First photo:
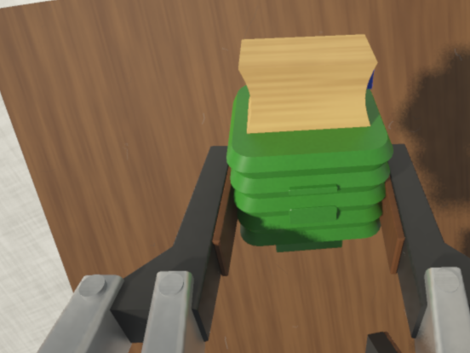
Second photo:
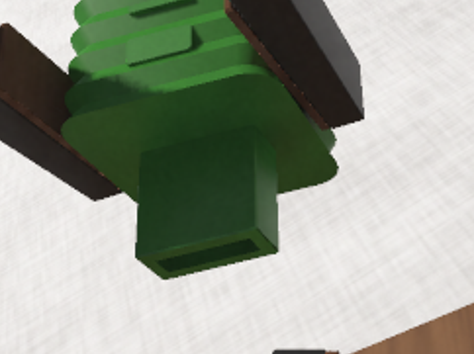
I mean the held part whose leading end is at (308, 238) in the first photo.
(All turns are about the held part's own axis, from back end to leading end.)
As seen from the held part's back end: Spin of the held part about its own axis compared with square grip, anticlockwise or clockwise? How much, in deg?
anticlockwise, 4°
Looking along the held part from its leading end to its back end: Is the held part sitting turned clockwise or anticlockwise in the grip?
clockwise
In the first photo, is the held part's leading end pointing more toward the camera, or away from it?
away
